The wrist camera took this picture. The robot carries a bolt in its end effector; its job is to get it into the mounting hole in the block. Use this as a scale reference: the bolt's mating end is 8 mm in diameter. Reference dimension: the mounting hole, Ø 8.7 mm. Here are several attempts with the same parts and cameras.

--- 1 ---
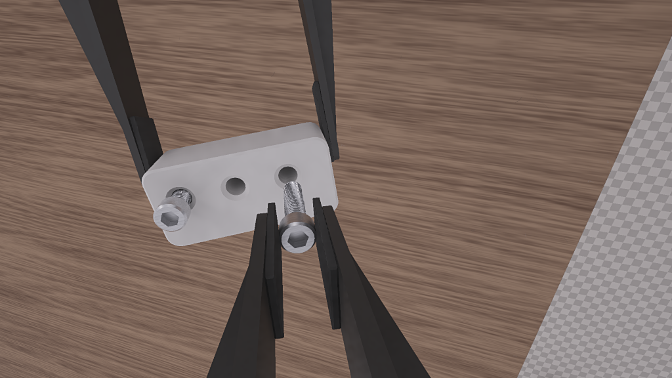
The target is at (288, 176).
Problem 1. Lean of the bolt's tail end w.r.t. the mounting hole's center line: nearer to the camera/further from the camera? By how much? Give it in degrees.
0.0°

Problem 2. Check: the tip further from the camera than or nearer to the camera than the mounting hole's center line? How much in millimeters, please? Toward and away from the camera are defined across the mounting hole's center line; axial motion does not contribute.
3.1 mm further

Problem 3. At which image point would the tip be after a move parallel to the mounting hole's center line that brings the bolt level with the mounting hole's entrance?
(292, 183)

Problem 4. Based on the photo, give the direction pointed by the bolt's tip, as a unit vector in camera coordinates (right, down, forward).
[-0.16, -0.41, 0.90]

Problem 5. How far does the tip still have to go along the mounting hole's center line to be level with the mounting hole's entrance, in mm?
6.7 mm

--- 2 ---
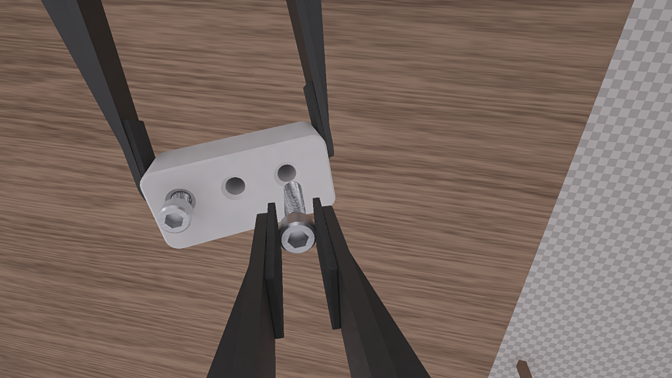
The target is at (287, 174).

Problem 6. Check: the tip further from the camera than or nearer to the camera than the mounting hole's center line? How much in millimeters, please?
2.8 mm further

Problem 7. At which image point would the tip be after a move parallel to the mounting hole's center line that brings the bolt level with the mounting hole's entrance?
(289, 179)

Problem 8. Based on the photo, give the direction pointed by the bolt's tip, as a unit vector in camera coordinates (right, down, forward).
[-0.16, -0.41, 0.90]

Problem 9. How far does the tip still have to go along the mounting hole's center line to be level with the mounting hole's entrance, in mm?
10.6 mm

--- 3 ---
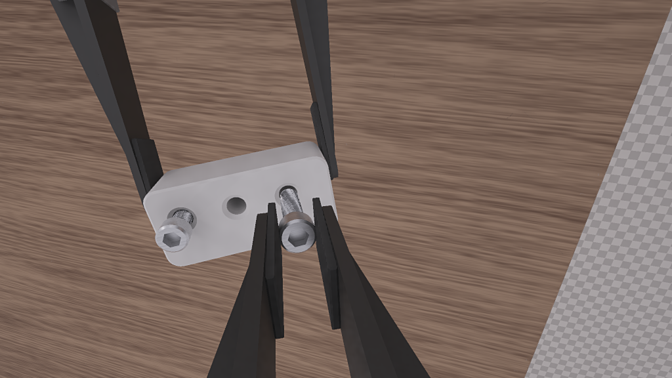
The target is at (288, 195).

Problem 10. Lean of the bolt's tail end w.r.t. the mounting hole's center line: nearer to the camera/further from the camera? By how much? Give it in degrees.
3.3° nearer

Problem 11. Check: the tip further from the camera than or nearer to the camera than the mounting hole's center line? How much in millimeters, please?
1.8 mm nearer

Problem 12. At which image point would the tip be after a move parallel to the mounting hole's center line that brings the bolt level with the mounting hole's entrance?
(288, 192)

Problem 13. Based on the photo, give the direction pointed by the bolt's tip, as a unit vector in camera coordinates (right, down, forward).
[-0.21, -0.31, 0.93]

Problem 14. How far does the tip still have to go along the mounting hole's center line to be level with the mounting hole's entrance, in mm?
5.6 mm

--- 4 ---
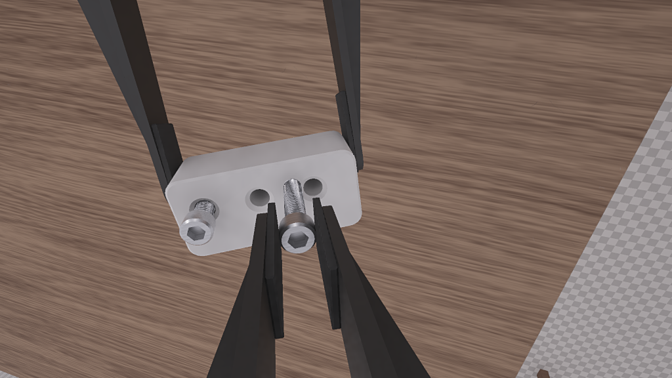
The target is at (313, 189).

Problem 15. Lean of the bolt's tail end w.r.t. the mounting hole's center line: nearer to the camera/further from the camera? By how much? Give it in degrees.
0.0°

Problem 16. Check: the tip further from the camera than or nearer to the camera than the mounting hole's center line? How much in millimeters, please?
3.0 mm nearer

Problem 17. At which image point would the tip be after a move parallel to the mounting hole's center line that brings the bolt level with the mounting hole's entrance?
(292, 186)

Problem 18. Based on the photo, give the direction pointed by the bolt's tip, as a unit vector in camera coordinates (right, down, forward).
[-0.16, -0.44, 0.88]

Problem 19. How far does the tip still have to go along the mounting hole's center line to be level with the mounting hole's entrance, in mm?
0.1 mm
